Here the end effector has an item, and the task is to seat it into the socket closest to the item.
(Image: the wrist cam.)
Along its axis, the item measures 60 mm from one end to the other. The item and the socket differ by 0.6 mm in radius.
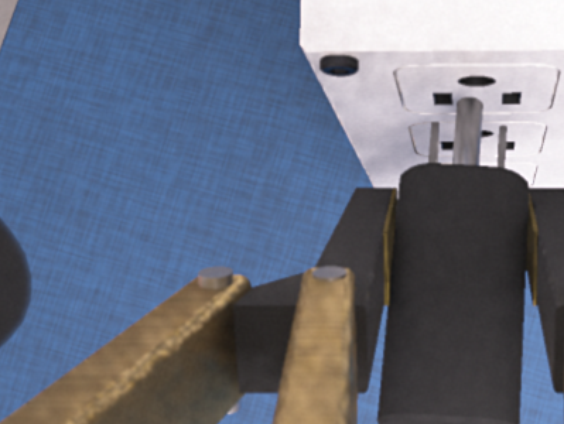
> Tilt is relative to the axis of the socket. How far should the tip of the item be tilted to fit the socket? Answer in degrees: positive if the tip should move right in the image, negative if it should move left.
-3°
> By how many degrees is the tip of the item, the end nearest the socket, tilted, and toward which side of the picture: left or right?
3° to the right
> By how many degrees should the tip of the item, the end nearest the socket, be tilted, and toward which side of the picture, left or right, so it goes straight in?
3° to the left
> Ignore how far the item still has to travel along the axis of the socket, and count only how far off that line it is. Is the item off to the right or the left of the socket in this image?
The left
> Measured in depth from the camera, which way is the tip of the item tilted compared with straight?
Away from the camera
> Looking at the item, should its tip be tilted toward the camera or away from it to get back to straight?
toward
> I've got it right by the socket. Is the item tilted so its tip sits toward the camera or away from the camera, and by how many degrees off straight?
Tip away from the camera, 13°
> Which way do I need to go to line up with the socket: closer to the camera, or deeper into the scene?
Closer to the camera.
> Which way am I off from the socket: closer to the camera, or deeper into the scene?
Deeper into the scene.
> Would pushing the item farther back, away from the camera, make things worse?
Yes
